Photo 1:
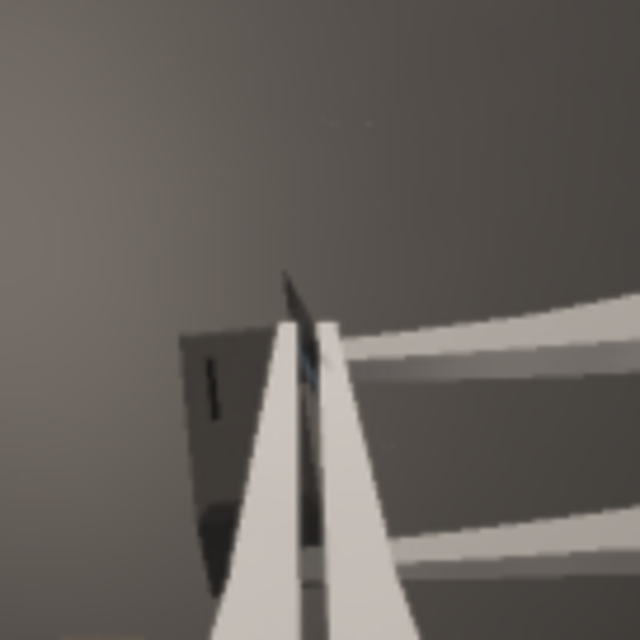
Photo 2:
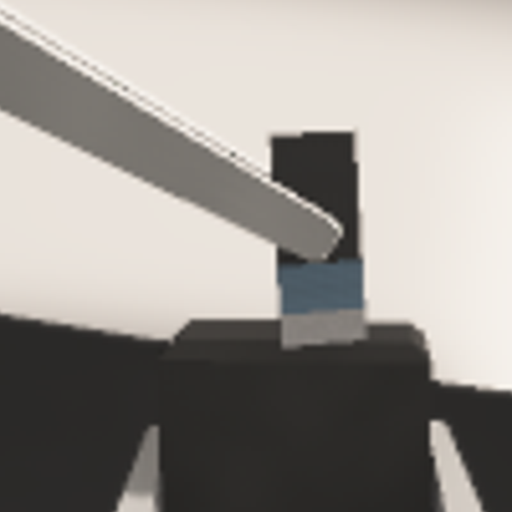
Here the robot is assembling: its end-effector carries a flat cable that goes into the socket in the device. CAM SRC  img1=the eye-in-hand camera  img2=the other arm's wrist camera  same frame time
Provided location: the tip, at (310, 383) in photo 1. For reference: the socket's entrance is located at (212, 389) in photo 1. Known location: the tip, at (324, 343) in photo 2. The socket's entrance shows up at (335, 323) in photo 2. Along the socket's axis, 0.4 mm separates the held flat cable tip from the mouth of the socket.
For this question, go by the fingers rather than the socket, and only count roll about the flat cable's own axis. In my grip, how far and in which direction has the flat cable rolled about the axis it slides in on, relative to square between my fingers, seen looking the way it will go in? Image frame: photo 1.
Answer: 24.1° counterclockwise
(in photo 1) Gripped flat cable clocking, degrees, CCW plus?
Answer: +24.1°
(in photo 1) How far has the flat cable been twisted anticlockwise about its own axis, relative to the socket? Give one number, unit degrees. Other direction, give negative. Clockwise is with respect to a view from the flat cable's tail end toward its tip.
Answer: 17.5
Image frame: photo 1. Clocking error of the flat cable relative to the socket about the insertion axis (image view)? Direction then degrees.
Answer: CCW 17.5 deg
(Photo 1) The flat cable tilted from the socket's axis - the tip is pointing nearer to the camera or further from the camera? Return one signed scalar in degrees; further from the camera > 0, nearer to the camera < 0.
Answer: 3.3
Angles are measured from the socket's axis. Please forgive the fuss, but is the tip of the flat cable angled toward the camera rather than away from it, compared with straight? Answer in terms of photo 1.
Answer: No
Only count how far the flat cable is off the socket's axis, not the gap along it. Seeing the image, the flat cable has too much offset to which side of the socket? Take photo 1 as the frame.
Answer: The right
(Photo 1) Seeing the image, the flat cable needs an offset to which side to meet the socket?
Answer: The left
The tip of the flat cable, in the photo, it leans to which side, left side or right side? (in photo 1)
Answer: right
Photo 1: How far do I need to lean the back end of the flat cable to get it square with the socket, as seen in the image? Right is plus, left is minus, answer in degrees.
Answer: 3.1°
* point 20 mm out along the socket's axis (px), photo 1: (203, 320)
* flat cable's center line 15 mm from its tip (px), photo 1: (304, 338)
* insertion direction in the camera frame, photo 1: [-0.02, 0.68, 0.73]
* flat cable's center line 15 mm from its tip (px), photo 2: (317, 223)
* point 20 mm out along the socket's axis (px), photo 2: (335, 177)
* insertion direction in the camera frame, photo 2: [0.00, 1.00, 0.07]
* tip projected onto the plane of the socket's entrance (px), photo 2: (324, 346)
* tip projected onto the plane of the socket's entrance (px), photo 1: (310, 384)
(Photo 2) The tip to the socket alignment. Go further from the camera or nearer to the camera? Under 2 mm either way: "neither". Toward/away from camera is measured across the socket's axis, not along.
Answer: further
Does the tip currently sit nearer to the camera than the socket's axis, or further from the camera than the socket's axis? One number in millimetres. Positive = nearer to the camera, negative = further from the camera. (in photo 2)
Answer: 15
